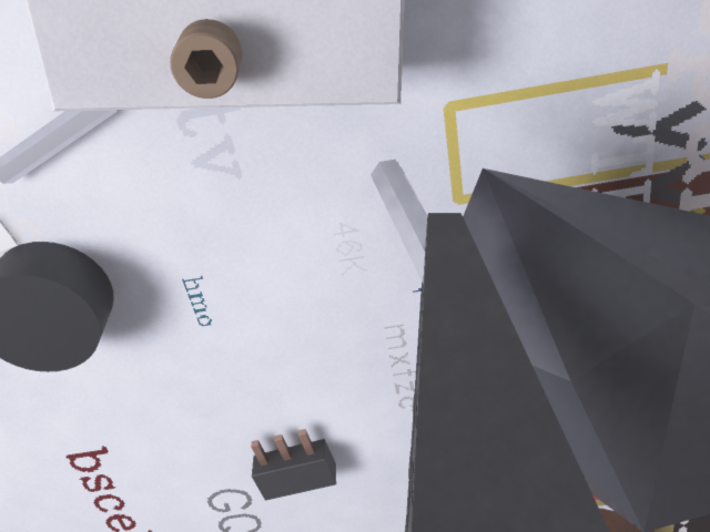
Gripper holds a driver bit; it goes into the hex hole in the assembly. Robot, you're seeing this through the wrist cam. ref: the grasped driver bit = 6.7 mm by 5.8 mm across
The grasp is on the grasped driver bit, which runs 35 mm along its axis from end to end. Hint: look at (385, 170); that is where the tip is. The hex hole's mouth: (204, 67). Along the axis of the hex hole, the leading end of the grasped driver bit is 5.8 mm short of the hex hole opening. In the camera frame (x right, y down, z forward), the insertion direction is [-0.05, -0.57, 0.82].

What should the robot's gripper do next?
Swing the driver bit's back end 15.2 degrees left and 11.1 degrees closer to the camera, pivoting on its tip. Move the driver bit 35.4 mm left and 15.9 mm closer to the camera. Then push it straight in.
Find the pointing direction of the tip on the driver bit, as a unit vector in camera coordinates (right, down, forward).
[-0.29, -0.70, 0.65]
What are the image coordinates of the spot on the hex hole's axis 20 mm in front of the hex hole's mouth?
(188, 109)
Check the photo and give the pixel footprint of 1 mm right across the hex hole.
5.5
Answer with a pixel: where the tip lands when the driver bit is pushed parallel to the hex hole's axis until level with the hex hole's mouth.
(383, 157)
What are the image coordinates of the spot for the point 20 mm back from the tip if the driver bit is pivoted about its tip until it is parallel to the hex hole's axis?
(395, 224)
